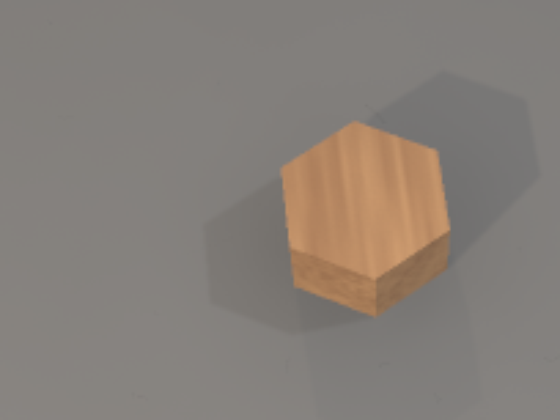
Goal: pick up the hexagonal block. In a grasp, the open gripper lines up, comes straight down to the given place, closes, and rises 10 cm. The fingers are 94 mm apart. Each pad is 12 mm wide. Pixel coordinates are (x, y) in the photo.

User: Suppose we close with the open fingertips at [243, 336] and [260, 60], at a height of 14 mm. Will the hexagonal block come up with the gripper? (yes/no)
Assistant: no
